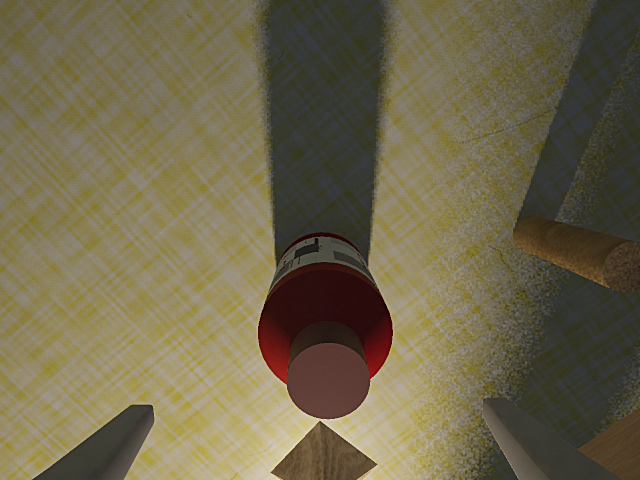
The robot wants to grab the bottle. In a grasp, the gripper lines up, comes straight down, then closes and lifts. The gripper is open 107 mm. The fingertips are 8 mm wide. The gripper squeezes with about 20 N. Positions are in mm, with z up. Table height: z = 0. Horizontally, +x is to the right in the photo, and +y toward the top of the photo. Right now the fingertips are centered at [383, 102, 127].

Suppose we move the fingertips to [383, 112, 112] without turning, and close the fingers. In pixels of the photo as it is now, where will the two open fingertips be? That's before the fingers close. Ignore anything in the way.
[168, 364] and [467, 358]

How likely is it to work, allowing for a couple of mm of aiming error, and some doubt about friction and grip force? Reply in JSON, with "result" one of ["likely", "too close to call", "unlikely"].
{"result": "likely"}

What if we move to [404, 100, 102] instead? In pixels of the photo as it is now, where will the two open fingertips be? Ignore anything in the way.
[233, 378] and [508, 372]

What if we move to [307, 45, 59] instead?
[64, 432] and [272, 428]

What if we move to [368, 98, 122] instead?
[113, 417] and [429, 411]

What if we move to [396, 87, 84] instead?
[225, 383] and [469, 378]

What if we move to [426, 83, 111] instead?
[288, 433] and [574, 427]

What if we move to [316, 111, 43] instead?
[85, 300] and [290, 296]

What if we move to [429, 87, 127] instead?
[295, 453] and [614, 446]

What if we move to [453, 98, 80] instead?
[354, 355] and [594, 350]
